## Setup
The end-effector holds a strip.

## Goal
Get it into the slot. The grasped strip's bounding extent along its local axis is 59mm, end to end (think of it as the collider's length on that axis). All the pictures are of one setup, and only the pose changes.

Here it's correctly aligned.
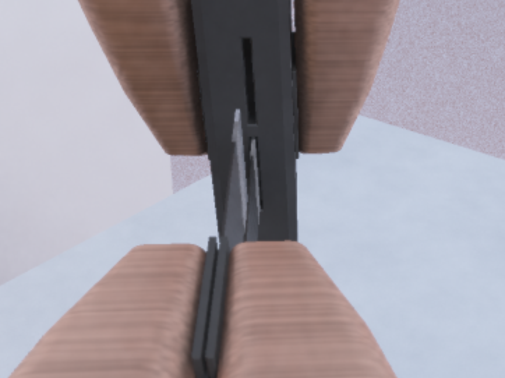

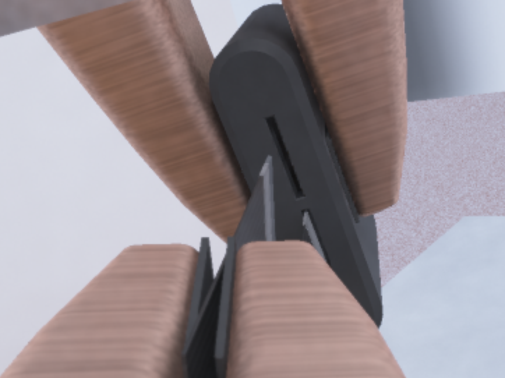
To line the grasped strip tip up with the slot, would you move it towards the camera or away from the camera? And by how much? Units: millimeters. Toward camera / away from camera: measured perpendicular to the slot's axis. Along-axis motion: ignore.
0.2 mm away
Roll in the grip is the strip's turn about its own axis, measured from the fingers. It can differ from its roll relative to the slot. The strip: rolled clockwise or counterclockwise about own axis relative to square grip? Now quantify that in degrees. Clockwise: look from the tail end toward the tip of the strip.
0°
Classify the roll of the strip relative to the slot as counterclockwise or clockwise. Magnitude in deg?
19° clockwise
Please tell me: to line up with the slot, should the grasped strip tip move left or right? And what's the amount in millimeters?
0.4 mm right
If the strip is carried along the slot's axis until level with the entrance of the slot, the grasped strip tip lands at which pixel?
(283, 157)
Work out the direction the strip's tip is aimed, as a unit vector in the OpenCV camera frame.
[0.01, -0.44, 0.90]

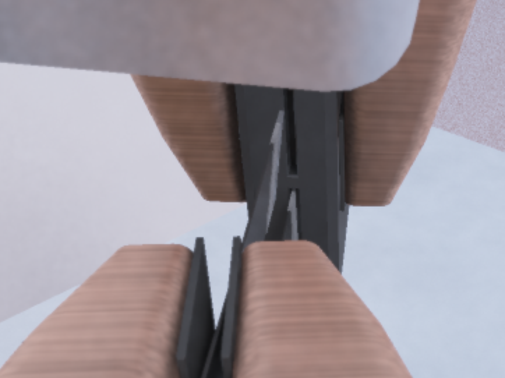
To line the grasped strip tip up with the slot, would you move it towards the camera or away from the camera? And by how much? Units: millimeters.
1.3 mm away
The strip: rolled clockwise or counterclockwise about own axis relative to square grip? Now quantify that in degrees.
8° clockwise
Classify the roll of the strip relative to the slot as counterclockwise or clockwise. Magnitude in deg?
8° clockwise
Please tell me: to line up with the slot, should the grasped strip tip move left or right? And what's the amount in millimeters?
1.0 mm right
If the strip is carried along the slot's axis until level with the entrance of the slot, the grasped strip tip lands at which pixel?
(286, 124)
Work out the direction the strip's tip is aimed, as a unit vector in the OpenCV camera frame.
[0.04, -0.62, 0.78]

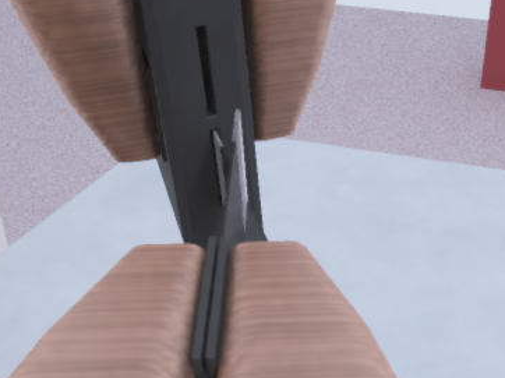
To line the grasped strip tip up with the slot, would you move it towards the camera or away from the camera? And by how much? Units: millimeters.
2.8 mm towards
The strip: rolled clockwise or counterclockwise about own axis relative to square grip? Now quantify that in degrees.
0°
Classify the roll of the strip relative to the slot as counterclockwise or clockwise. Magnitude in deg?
1° clockwise
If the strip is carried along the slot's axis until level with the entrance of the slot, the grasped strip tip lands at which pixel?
(208, 89)
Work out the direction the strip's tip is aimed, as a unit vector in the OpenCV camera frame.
[-0.08, -0.62, 0.78]

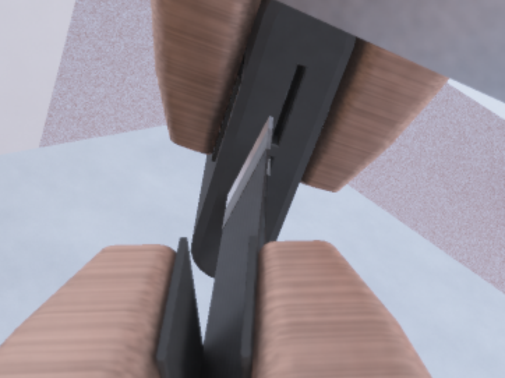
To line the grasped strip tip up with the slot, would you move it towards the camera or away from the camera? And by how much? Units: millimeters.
3.0 mm away
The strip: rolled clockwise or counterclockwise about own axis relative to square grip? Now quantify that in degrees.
28° clockwise
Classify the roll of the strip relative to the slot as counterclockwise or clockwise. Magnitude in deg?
8° clockwise
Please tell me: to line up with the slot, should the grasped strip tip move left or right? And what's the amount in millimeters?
5.8 mm right
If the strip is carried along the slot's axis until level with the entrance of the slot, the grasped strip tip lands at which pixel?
(255, 89)
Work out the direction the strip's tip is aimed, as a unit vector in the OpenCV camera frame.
[-0.05, -0.62, 0.79]

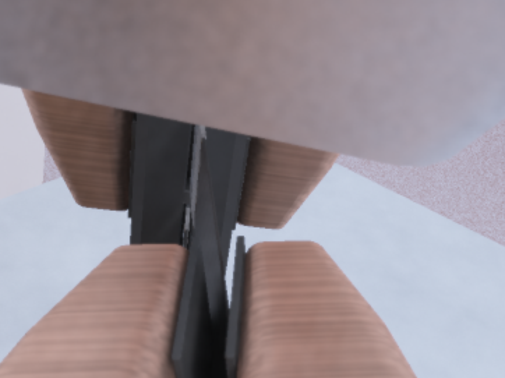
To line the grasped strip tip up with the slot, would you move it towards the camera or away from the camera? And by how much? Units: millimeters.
0.3 mm away
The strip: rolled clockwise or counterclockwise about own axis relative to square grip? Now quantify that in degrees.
11° clockwise
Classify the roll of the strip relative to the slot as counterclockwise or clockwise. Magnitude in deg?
1° counterclockwise
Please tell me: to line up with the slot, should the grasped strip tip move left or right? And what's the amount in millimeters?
0.0 mm
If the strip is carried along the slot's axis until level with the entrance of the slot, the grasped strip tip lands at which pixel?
(195, 144)
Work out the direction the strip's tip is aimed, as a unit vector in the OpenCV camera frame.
[-0.22, -0.64, 0.73]

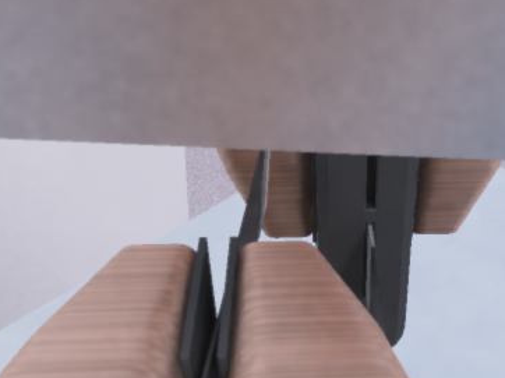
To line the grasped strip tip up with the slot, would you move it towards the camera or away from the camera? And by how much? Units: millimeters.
3.6 mm away
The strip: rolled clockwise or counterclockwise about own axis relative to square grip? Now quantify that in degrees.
6° clockwise
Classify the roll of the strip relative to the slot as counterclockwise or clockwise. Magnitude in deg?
6° clockwise
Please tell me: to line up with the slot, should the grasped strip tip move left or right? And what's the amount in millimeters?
16.2 mm right
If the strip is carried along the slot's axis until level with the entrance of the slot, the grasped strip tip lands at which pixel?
(267, 152)
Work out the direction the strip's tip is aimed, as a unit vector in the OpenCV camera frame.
[0.01, -0.60, 0.80]
